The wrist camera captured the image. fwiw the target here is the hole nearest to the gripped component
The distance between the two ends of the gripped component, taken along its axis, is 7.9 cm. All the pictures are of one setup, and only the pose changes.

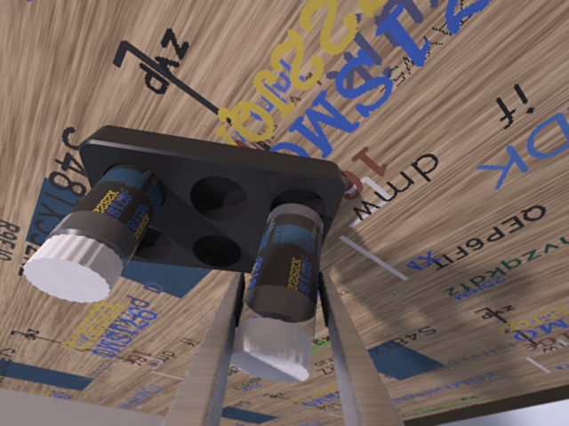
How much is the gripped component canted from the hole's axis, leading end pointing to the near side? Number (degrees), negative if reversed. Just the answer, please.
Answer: 1

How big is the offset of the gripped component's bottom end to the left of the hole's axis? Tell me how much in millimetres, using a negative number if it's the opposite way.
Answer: 1.8

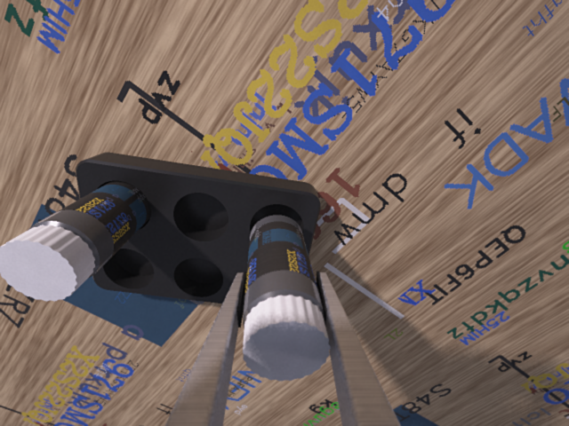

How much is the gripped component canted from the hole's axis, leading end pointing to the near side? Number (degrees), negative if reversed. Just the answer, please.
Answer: 0

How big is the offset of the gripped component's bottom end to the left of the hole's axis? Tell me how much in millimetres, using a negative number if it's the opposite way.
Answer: 0.1

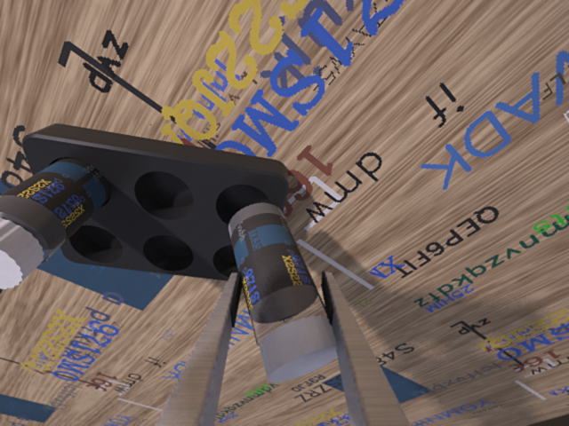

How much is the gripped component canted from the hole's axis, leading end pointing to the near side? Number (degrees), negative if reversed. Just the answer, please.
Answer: 7

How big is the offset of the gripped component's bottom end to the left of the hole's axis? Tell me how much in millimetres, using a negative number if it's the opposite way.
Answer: -8.5

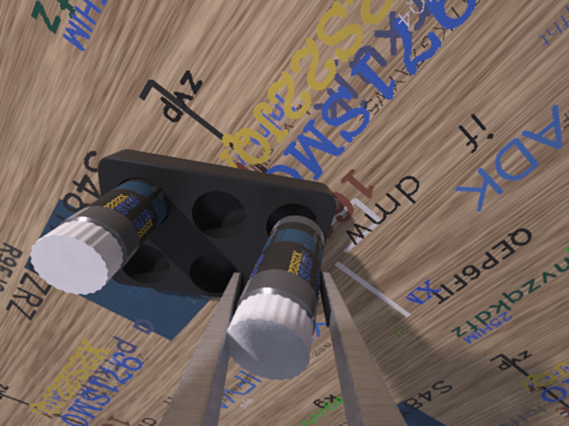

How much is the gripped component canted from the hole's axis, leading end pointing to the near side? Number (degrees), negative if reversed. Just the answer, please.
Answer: -2

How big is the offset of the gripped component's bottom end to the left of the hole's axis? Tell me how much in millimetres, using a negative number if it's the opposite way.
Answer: -2.8

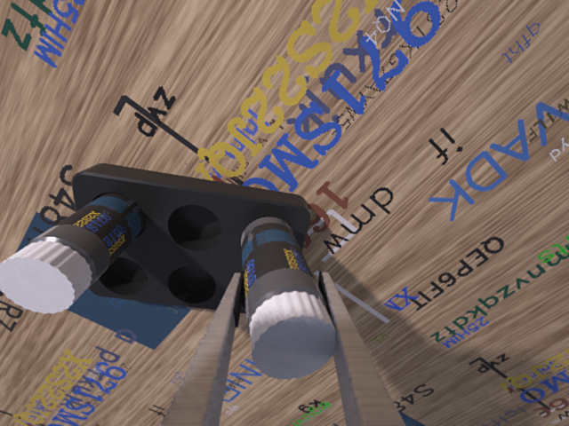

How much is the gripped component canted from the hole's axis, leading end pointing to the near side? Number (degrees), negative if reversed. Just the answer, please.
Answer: -3

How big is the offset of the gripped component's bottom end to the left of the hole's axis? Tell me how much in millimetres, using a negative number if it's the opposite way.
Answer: 0.6

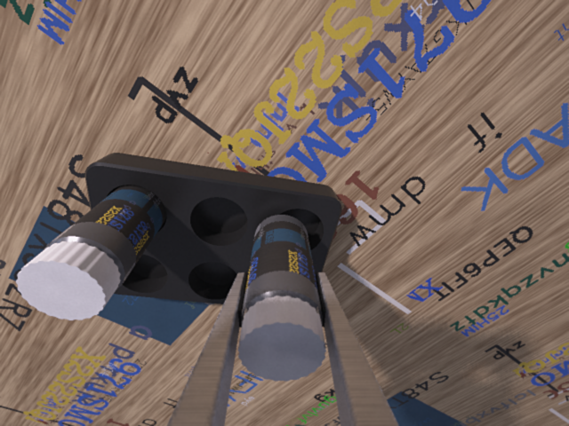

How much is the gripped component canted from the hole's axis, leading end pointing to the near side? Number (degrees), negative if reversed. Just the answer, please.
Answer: -3

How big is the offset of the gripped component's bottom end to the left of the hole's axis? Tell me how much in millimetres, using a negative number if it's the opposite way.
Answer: 9.9

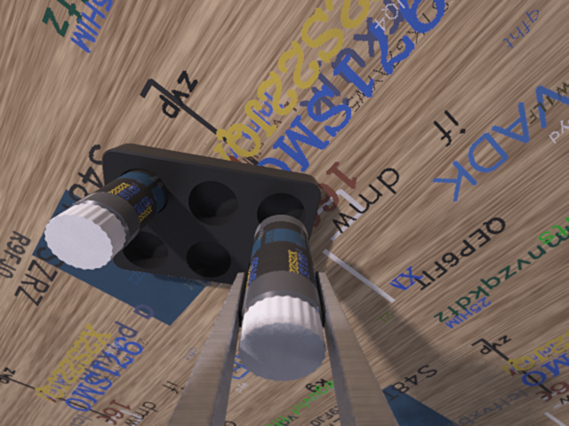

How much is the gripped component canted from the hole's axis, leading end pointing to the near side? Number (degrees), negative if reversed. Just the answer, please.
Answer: 0

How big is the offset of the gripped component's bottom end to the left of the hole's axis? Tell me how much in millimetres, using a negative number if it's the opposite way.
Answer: 0.0

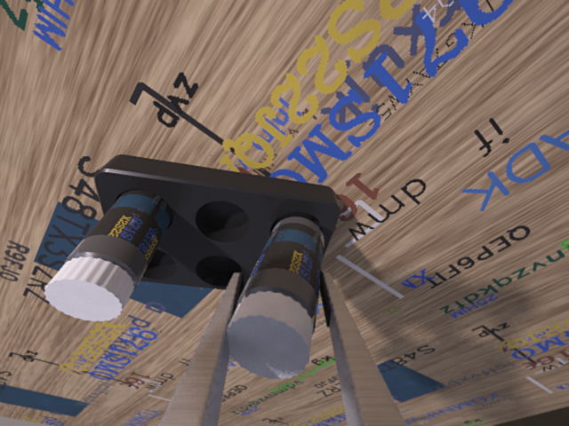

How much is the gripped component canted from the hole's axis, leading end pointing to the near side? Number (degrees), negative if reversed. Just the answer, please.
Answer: -14

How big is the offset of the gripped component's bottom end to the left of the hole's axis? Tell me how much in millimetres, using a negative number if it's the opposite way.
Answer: -0.7
